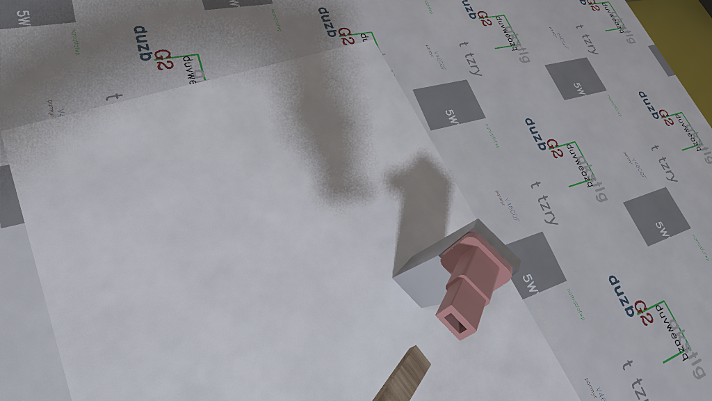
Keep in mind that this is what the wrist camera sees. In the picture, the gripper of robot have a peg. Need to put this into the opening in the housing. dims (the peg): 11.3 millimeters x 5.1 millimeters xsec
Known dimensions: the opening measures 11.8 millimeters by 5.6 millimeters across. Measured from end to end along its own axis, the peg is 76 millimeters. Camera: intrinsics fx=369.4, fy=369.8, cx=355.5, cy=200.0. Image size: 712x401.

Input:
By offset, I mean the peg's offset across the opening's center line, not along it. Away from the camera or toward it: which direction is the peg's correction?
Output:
Toward the camera.

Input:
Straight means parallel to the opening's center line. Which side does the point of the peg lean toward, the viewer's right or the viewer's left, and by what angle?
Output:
The viewer's right, 5°

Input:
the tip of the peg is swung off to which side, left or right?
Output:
right

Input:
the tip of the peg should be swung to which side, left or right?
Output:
left

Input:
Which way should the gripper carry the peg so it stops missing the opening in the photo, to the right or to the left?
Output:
It should carry it to the right.

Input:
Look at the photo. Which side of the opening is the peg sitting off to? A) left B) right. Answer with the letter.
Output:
A
